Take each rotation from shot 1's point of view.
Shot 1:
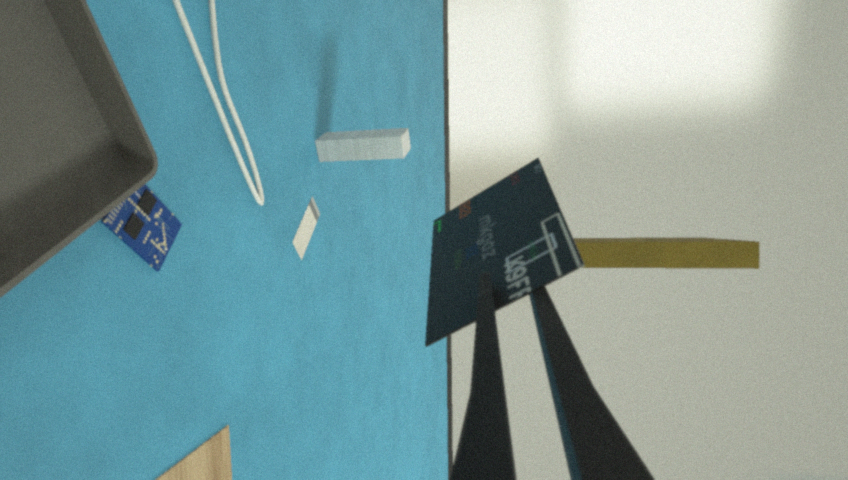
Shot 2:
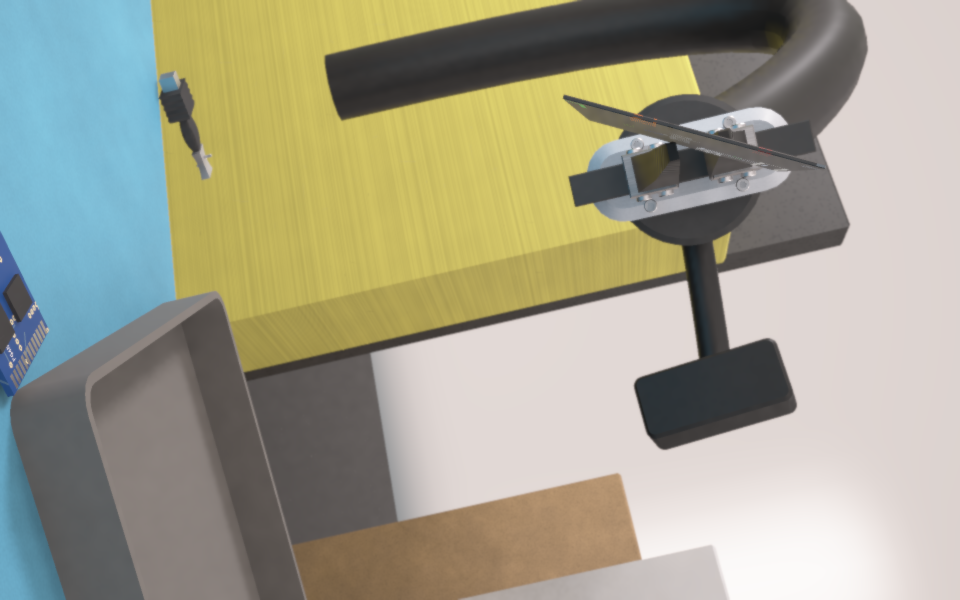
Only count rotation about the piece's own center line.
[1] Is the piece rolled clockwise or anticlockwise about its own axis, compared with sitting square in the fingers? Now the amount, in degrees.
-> anticlockwise, 28.7 deg
